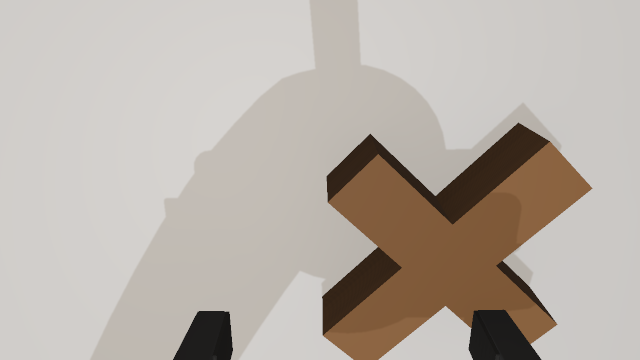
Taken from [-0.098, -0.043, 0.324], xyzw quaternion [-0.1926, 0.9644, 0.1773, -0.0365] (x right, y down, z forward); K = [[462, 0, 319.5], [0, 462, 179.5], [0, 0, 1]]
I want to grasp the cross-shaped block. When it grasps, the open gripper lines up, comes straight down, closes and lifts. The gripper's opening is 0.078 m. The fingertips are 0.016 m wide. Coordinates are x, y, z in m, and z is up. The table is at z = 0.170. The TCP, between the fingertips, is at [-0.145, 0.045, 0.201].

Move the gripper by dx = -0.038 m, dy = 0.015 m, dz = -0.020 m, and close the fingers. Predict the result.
A finger catches its edge, and pushes it aside.

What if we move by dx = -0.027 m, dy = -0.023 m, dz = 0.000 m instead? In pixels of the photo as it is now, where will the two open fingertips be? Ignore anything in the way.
[335, 303] and [580, 302]

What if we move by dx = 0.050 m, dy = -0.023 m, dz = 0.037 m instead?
[21, 290] and [376, 289]

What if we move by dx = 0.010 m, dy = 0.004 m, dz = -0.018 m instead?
[209, 298] and [424, 297]

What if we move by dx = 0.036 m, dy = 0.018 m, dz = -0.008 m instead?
[119, 321] and [346, 320]

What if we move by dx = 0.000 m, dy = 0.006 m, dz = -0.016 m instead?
[233, 314] and [448, 313]
